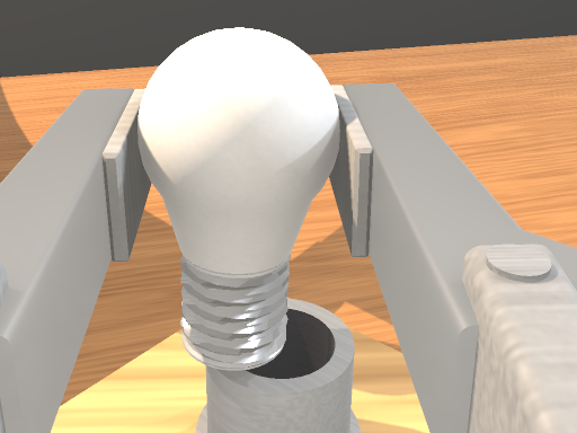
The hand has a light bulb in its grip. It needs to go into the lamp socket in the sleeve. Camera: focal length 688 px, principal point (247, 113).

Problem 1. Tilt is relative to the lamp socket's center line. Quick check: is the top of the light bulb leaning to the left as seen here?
No.

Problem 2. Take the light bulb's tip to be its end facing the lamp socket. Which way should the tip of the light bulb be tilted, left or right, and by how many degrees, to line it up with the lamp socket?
Right, 2 degrees

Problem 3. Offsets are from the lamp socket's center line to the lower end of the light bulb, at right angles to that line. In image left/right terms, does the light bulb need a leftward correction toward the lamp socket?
No

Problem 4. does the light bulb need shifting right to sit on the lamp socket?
yes

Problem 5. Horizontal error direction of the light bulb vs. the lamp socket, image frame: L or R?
L

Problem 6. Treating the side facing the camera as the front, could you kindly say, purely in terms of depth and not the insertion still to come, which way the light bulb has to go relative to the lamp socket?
Toward the back

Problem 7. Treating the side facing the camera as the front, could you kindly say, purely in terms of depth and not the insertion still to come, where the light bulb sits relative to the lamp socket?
In front of it
